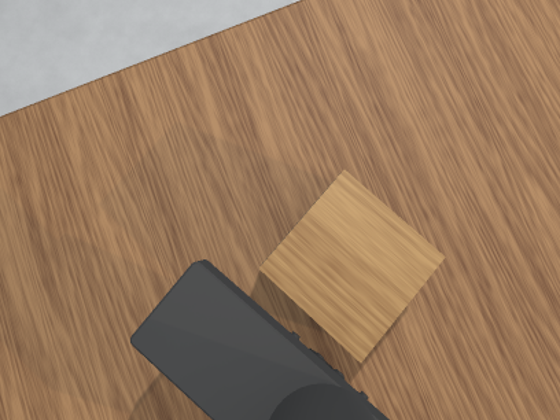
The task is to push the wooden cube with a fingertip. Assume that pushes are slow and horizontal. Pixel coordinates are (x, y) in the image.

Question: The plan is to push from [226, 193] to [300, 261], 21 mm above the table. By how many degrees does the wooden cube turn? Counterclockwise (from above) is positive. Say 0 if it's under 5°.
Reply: 13
